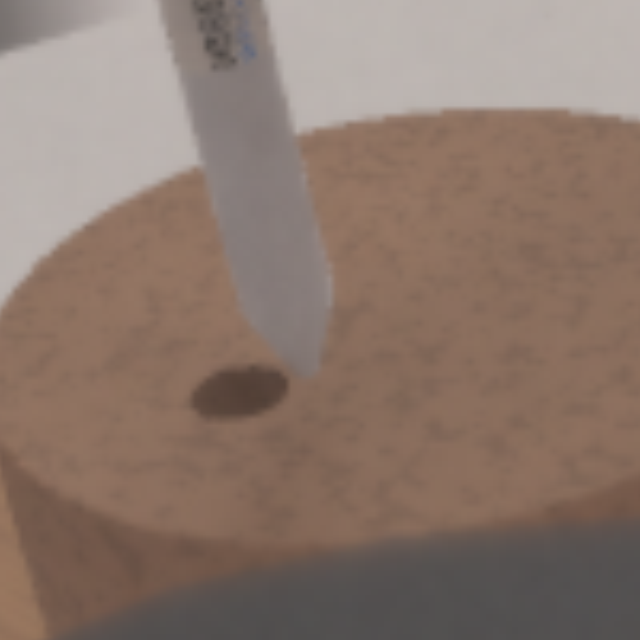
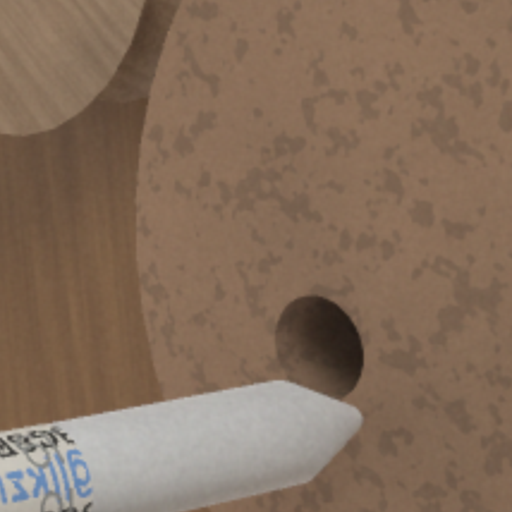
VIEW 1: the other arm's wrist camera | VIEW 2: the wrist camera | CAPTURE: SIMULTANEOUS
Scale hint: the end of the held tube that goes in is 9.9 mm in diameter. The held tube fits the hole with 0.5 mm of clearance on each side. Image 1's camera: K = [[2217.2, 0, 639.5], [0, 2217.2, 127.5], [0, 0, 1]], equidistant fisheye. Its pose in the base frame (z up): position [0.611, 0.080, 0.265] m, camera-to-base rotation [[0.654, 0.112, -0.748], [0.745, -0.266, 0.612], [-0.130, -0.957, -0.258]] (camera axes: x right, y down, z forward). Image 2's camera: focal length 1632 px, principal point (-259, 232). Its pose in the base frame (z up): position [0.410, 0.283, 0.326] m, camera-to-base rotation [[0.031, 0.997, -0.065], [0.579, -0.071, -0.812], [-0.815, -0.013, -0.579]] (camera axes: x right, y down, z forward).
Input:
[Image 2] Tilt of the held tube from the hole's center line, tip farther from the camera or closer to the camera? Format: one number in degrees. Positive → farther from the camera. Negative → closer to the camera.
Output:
-1

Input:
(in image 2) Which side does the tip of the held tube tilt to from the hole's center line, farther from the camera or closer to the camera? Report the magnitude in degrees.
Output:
Closer, 1 deg

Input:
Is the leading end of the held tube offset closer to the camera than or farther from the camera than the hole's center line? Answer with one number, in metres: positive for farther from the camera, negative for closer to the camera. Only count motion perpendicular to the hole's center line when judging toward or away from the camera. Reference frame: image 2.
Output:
-0.003

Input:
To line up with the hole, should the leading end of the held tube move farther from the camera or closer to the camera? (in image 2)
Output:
Farther

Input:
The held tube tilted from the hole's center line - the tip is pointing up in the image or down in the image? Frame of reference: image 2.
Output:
Down

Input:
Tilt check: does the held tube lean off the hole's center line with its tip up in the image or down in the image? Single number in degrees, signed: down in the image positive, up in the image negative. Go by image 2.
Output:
4

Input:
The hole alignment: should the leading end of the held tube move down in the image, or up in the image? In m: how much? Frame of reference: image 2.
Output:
Up, 0.007 m

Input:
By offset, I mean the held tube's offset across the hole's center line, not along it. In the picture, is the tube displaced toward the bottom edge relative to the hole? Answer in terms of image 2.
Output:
Yes
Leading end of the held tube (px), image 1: (307, 373)
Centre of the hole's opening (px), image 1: (239, 392)
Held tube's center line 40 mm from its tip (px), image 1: (216, 21)
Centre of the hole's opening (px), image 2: (318, 348)
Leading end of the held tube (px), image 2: (352, 418)
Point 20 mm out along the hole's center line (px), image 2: (175, 387)
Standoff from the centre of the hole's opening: 0.003 m
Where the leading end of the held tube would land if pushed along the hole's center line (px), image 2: (369, 412)
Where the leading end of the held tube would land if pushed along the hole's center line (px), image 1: (311, 394)

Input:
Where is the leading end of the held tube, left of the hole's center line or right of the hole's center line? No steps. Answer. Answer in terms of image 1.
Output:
Right
